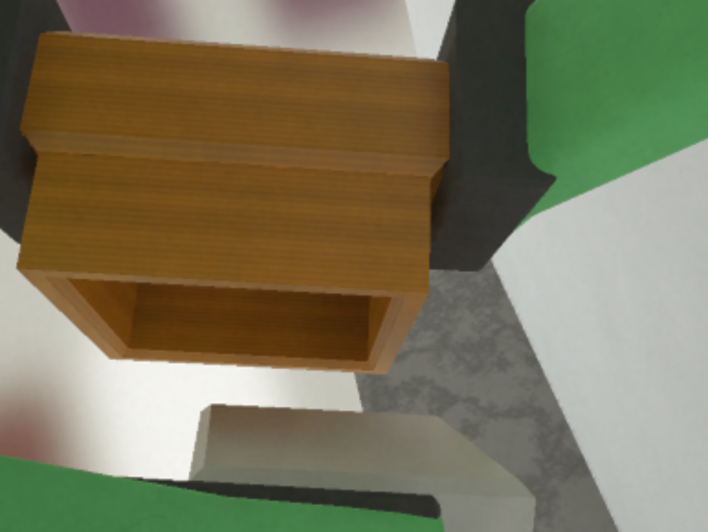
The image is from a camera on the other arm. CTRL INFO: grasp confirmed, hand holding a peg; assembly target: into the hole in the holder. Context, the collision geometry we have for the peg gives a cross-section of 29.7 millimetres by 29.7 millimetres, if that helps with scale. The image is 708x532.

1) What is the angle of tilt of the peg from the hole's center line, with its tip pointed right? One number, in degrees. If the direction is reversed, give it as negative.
+1.1
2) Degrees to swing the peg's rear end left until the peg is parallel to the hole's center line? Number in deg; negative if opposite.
-1.1
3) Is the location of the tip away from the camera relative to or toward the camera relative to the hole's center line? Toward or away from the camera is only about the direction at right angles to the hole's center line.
Toward
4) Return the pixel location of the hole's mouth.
(239, 332)
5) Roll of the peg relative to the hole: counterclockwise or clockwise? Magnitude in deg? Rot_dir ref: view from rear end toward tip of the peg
Clockwise, 6.6°
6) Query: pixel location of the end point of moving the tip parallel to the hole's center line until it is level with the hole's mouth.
(347, 336)
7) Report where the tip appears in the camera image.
(343, 435)
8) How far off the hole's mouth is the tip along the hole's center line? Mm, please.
10 mm
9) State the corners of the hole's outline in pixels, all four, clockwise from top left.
(57, 280), (394, 300), (367, 368), (127, 356)
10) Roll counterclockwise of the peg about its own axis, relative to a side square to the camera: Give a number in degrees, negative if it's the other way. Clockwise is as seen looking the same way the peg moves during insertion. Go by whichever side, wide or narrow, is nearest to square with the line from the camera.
-9.5
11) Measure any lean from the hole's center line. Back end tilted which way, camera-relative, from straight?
Away from the camera.
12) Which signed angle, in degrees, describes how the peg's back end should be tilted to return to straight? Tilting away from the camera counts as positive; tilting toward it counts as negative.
-19.7°
